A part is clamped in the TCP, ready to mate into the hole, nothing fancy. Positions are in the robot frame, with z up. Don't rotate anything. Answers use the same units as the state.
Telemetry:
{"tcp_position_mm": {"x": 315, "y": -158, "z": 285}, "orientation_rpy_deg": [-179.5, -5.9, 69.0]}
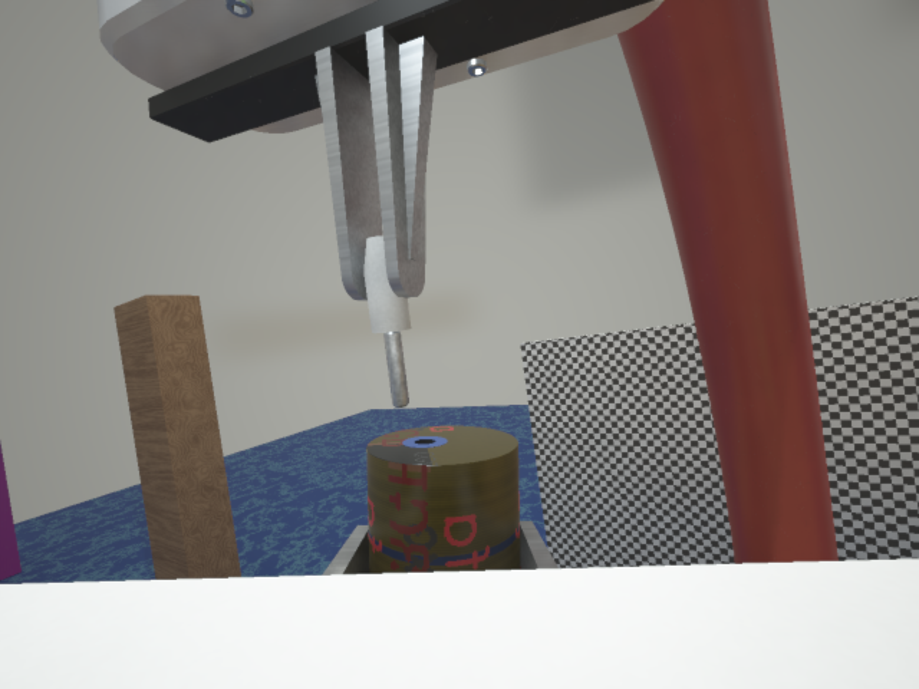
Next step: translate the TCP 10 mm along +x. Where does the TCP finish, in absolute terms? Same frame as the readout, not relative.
{"x": 325, "y": -158, "z": 285}
